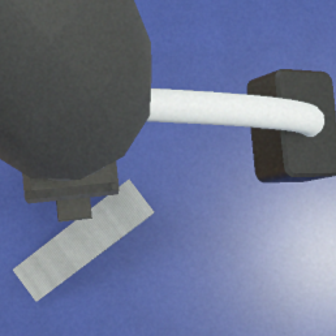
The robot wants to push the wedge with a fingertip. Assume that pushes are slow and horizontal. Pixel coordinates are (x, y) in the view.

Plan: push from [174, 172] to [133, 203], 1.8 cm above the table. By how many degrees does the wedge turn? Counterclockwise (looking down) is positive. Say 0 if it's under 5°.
0
